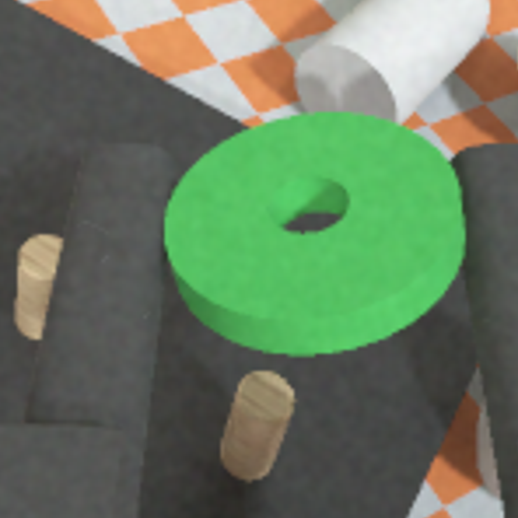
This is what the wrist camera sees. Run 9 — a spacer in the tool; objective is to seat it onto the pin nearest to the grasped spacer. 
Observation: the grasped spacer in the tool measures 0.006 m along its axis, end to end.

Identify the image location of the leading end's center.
(316, 239)

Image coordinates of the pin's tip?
(266, 395)

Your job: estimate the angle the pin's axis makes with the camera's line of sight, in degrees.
31°

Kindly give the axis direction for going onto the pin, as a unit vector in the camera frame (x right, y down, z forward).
[-0.13, 0.76, 0.64]

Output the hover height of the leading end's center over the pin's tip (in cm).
4.6 cm

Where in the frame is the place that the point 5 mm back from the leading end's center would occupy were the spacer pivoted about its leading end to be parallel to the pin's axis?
(324, 215)

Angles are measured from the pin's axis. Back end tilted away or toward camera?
away

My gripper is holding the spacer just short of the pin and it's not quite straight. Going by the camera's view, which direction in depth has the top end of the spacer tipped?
Away from the camera

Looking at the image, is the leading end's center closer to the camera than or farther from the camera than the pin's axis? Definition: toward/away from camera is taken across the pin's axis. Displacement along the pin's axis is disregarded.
closer

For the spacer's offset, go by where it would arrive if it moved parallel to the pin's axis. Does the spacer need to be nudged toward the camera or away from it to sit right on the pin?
Away from it

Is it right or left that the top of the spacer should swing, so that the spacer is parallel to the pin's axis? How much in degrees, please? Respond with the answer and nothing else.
right, 22°

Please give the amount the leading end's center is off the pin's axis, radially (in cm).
0.5 cm
